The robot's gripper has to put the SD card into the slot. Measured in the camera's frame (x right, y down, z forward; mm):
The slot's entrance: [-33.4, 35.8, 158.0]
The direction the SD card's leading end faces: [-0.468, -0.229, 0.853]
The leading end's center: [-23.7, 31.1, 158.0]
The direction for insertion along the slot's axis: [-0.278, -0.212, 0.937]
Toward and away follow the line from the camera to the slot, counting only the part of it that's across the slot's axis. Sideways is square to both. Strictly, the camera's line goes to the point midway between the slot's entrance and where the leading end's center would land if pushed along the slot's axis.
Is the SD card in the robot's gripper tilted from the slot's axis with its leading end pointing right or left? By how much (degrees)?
Left, 11°

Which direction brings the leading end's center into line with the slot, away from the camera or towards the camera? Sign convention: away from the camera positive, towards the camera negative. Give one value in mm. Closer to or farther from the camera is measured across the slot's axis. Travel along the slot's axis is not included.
2.6

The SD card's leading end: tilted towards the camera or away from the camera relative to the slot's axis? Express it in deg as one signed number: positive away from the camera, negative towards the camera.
-4

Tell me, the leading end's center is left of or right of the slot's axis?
Right
